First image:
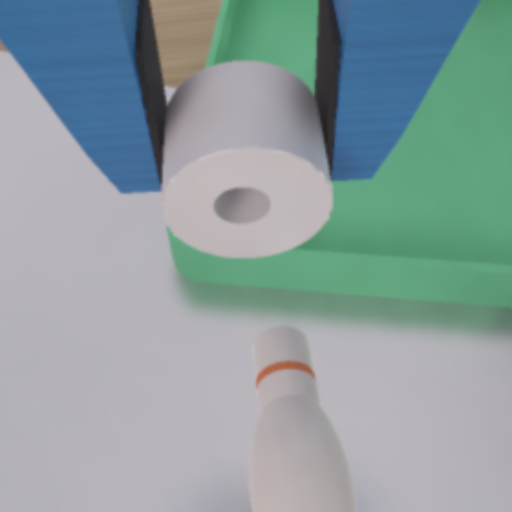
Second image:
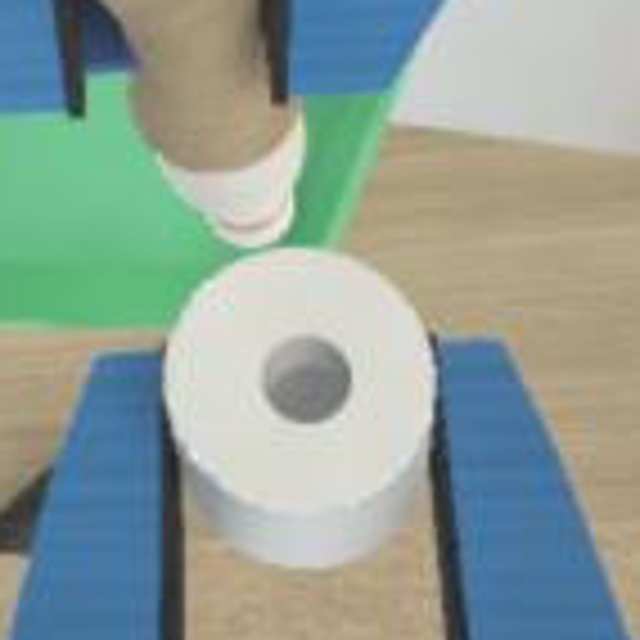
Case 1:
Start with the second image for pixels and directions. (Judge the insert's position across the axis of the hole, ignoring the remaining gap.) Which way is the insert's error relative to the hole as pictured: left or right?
Left
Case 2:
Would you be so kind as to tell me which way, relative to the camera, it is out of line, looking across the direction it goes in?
Away from the camera
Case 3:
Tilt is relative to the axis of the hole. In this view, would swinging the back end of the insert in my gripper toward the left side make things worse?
Yes
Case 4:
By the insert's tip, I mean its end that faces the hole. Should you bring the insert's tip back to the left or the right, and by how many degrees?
The left, 3°
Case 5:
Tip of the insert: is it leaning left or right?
Right.
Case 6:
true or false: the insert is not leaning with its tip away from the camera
false
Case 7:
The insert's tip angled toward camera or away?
away
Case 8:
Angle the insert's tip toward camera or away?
toward
